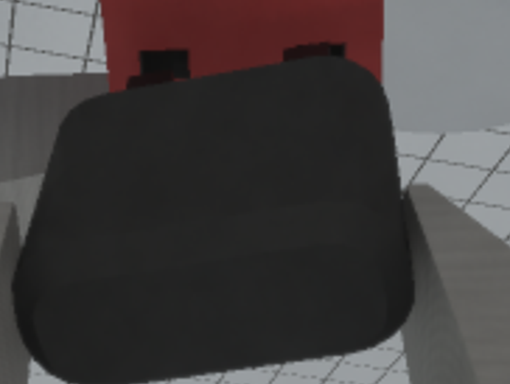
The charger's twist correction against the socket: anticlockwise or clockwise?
The twist correction is clockwise.
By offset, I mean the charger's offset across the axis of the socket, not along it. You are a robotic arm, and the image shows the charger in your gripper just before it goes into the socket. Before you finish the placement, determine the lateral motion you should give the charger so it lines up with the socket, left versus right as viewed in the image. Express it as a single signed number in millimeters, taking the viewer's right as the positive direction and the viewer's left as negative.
+1.7 mm
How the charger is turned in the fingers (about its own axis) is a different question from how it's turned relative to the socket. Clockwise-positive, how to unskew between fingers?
+11°
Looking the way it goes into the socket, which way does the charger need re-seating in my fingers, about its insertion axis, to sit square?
Clockwise
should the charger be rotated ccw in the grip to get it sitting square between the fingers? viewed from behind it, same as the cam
no
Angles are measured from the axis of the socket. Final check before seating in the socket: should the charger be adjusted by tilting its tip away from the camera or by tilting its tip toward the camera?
It should be adjusted by tilting its tip 2° toward the camera.
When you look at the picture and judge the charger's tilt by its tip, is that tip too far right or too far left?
The tip is too far right.
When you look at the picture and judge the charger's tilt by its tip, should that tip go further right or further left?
The tip should go further left.
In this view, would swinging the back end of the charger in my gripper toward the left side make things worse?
Yes
